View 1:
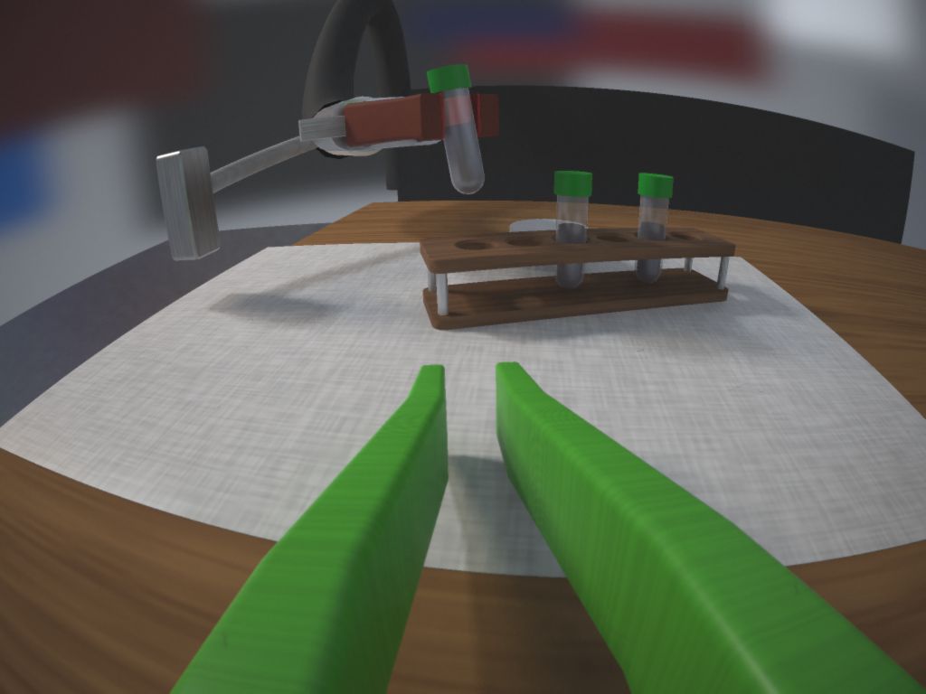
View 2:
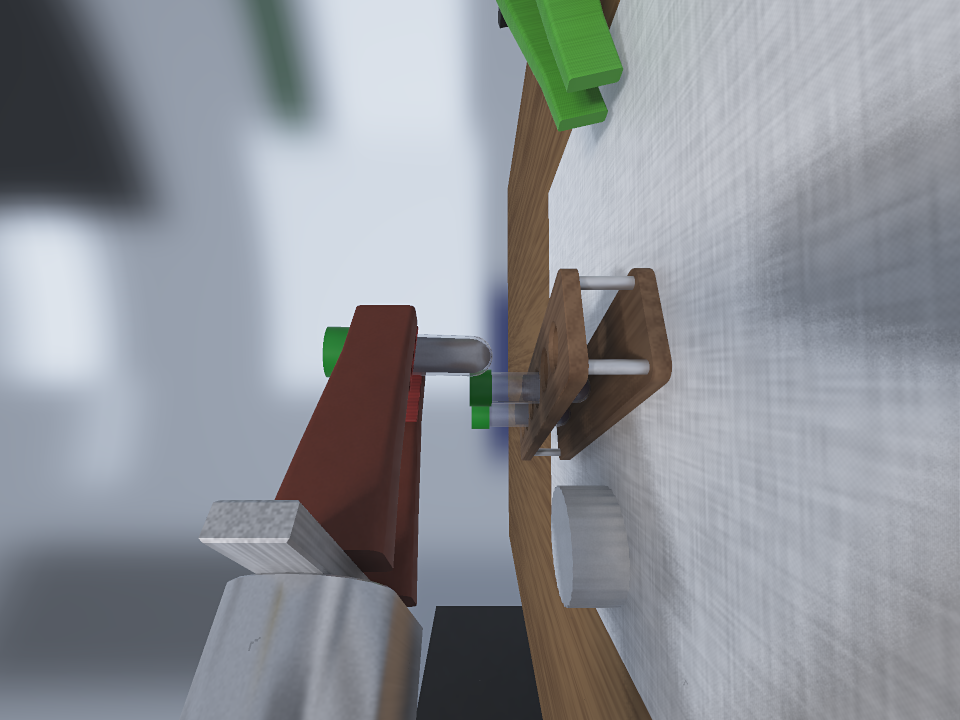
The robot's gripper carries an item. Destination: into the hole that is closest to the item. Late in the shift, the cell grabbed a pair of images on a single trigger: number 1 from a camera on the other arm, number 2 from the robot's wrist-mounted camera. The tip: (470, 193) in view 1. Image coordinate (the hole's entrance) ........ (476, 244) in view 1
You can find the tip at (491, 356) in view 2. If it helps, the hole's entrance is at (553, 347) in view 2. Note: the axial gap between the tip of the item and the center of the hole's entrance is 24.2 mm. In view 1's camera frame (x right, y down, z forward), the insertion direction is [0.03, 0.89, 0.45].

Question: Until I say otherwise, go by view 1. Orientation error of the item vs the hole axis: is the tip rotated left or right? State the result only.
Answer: right
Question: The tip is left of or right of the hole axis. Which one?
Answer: left
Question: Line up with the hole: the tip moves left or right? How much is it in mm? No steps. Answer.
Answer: right, 2.0 mm
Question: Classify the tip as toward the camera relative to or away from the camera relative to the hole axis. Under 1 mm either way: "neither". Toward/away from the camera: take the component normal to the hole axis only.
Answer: away
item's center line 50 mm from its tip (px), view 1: (451, 90)
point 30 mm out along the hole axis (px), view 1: (474, 182)
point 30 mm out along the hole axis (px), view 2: (477, 347)
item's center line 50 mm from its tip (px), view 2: (358, 352)
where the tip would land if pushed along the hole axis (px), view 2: (554, 356)
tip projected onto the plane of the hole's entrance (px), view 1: (471, 242)
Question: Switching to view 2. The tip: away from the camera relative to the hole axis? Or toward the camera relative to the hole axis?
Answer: toward
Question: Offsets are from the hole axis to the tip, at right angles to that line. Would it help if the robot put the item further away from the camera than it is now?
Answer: Yes
